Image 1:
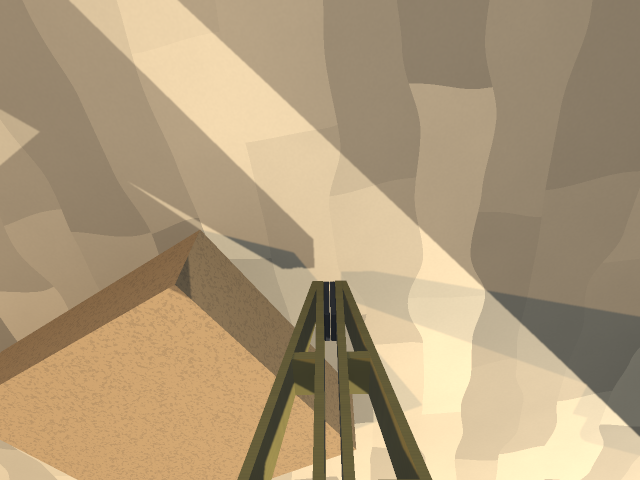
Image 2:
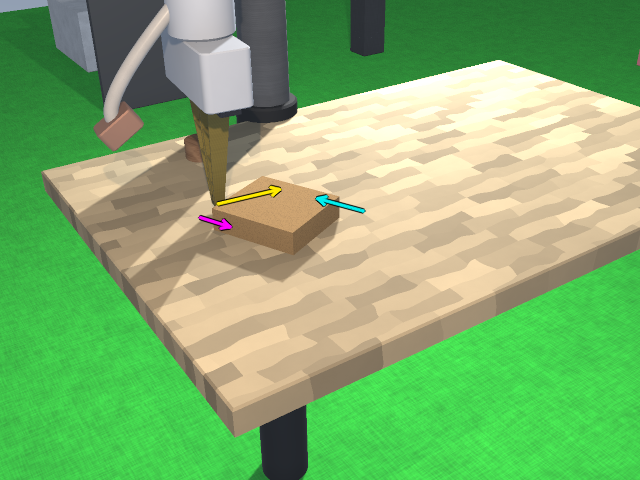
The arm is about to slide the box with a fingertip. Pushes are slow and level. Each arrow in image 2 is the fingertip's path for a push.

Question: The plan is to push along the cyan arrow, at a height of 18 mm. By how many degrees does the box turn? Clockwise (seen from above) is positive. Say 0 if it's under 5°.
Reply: -19
